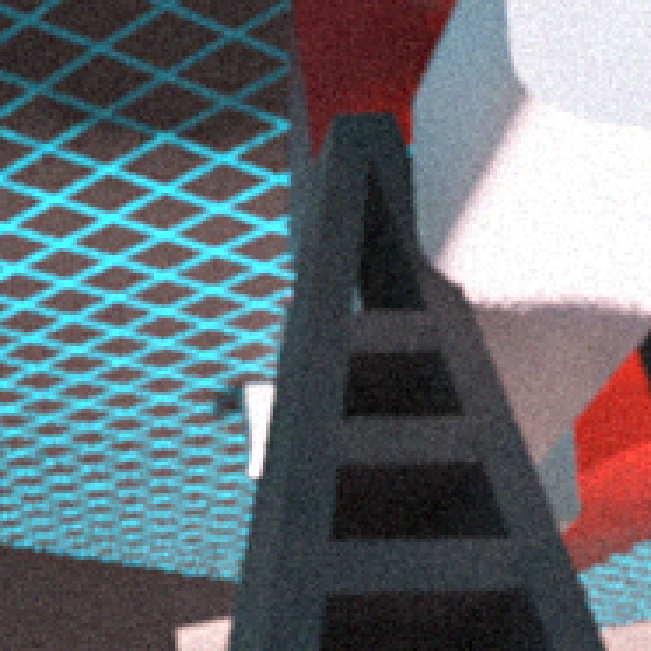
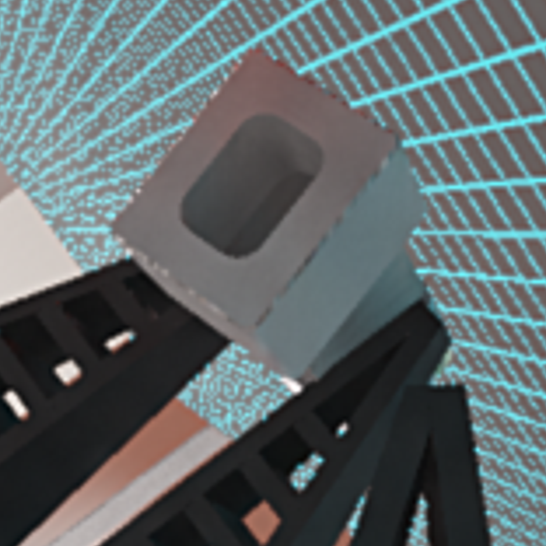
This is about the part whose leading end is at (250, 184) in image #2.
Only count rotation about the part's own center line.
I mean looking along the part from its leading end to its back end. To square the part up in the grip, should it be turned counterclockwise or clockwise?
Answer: clockwise
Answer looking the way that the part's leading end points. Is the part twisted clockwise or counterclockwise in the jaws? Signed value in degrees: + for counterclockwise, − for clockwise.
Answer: -13
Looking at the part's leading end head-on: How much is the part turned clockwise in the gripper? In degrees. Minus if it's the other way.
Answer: -13
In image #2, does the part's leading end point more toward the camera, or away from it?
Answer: toward
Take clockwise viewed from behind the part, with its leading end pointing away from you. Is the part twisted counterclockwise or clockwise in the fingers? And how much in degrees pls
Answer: clockwise, 13 deg
